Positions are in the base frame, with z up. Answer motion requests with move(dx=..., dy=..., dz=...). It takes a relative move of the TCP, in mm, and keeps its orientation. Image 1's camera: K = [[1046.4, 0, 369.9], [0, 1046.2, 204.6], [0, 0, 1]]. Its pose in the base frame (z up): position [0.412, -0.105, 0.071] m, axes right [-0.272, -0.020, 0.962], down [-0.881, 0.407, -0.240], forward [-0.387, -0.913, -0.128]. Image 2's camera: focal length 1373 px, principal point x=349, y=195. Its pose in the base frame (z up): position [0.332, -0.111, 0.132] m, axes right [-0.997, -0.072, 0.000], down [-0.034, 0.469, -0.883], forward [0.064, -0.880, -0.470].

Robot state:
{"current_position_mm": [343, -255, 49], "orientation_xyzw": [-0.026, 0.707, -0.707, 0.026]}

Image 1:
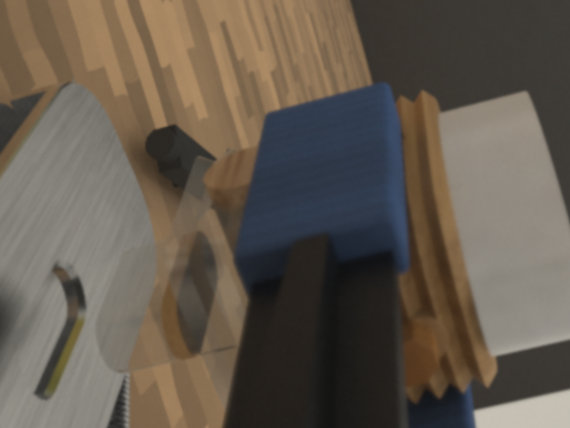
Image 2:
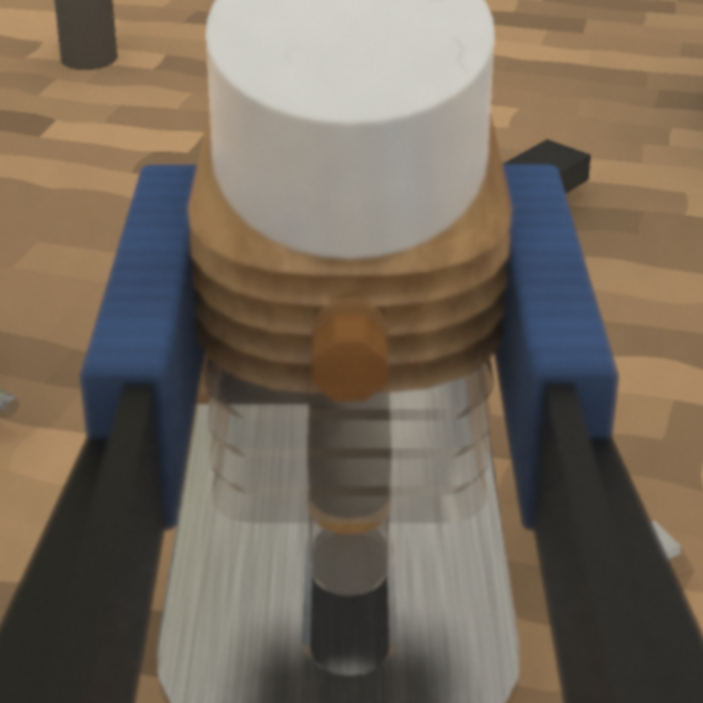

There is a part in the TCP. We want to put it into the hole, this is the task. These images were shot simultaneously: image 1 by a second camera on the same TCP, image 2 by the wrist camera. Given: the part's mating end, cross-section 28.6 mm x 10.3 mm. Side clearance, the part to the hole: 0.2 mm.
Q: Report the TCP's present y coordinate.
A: -255 mm
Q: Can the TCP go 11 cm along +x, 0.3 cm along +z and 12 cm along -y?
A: move(dx=110, dy=-120, dz=3)
